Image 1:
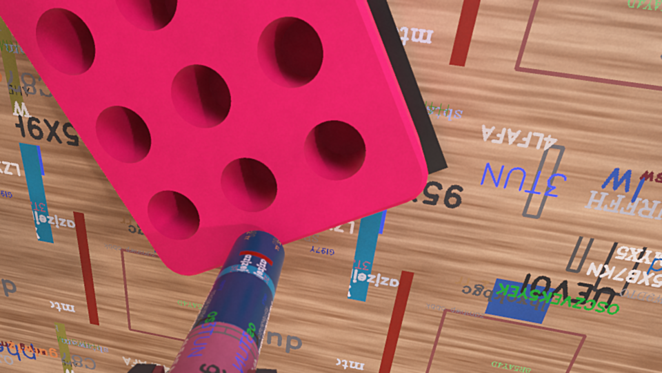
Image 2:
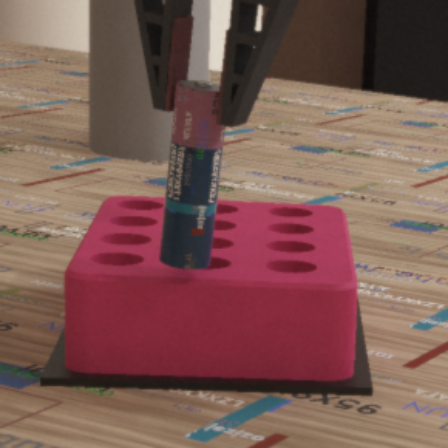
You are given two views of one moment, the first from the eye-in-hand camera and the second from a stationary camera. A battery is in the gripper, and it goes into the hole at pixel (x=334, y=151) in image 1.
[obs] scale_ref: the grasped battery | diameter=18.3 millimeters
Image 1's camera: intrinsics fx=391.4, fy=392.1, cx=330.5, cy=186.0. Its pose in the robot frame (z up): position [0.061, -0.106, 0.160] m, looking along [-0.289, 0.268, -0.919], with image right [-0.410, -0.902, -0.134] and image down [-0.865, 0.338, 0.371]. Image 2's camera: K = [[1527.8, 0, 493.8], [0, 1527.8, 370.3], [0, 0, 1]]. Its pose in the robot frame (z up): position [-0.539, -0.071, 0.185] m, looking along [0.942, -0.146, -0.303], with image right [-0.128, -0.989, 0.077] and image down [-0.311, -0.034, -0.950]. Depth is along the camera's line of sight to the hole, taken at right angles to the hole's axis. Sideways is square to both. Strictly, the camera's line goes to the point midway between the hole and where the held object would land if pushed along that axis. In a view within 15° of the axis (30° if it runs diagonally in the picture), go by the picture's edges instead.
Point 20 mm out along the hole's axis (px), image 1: (325, 172)
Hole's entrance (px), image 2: (290, 266)
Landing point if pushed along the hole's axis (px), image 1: (263, 244)
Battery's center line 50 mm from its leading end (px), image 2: (198, 127)
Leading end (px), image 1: (258, 252)

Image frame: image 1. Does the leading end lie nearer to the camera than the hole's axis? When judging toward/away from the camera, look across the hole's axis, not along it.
No

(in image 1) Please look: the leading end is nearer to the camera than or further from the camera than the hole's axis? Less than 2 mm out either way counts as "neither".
Further

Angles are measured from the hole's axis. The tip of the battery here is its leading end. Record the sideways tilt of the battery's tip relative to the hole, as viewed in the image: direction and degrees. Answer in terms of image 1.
Left, 5.3°
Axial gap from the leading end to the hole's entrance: 5.4 mm
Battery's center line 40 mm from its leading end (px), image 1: (226, 337)
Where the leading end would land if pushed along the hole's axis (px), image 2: (184, 276)
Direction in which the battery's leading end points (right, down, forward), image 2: [-0.17, 0.93, 0.34]
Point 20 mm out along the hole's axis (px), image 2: (292, 215)
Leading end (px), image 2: (184, 262)

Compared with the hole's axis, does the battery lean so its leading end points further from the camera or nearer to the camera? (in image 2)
Further

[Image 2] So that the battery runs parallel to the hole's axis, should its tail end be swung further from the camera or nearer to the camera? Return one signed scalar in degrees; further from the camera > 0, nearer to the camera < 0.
2.9
